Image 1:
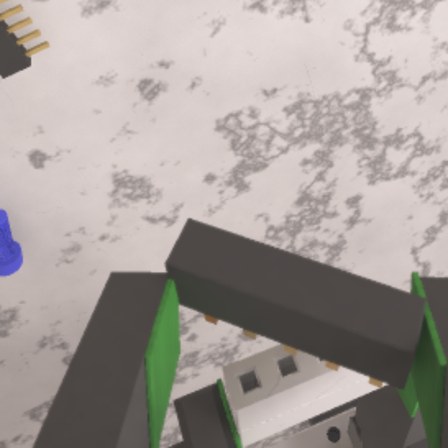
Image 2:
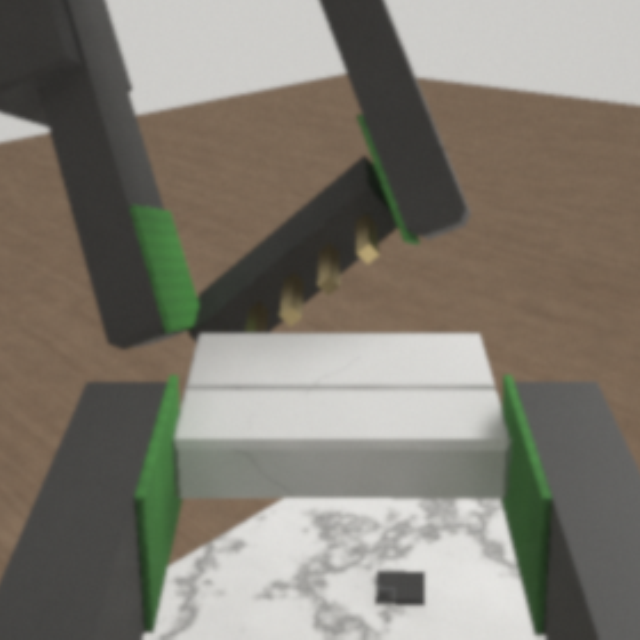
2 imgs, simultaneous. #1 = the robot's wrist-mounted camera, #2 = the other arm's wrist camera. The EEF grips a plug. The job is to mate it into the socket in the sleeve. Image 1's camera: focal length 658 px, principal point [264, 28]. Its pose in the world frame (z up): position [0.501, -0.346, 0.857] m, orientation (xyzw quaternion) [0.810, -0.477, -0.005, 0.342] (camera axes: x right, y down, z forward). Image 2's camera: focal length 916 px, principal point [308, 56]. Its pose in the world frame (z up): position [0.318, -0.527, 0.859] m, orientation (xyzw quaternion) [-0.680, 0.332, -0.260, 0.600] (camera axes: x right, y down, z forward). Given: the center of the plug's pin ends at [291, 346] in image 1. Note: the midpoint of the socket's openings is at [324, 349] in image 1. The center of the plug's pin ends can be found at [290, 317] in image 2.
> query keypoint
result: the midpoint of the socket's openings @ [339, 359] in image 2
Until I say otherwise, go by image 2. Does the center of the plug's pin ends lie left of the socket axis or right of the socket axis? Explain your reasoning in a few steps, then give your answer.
Leading end at [290, 317], socket at [339, 359]
Gap along the axis ≈ 10.2 mm
Pushed straight in, it lands at [288, 354]
Its miss has a component of 51.1 px left
Scale that way ≈ 6.92 px/mm
Offset = 51.1 / 6.92 = 7.4 mm
Final answer: Left
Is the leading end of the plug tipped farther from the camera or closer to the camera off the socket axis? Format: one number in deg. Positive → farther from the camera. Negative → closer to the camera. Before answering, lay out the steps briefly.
Leading end at [290, 317]
20 mm back along its center line: [295, 257]
If it were straight, that would be at [295, 257]
The difference has a component of 0.0 px farther from the camera
At about 5.18 px/mm, that's 0.0 / 5.18 = 0.0 mm
Its rear end leans asin(0.0 / 20) = 0° that way
Final answer: 0
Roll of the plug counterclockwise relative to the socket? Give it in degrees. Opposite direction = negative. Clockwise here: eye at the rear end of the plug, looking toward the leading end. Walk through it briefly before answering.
Across its leading end, its midline runs from [285, 311] to [296, 322]
Matched to the socket, that would run from [290, 310] to [291, 324]
So it's rolled about 42° clockwise
Final answer: -42
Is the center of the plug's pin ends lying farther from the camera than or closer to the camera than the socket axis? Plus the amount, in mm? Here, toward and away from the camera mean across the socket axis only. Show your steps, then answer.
Image 2: leading end at [290, 317], socket at [339, 359]
Image 1: leading end at [291, 346], socket at [324, 349]
Let g be the gap along the axis, d the offset away from image 2's camera, and s the offset to the right in image 2
s ≈ -7.4 mm
In image 2 it looks 6.3 mm out along the axis: 0.54 g - 0.84 d - 0.04 s = 6.3
In image 1 it looks -0.4 mm out along the axis: 0.36 g + 0.79 d + 0.5 s = -0.4
Solving: g = 10.3 mm, d = -0.5 mm
Final answer: 0.5 mm closer
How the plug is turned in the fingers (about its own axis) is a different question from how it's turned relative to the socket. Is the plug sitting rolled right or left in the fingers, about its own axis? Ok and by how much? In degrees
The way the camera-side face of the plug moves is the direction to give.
19 degrees left
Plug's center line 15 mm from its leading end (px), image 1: [292, 311]
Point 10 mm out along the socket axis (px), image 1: [326, 328]
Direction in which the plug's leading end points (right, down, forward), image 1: [0.03, 0.73, 0.68]
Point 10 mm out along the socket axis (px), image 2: [338, 322]
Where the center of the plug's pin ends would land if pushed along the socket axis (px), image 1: [291, 367]
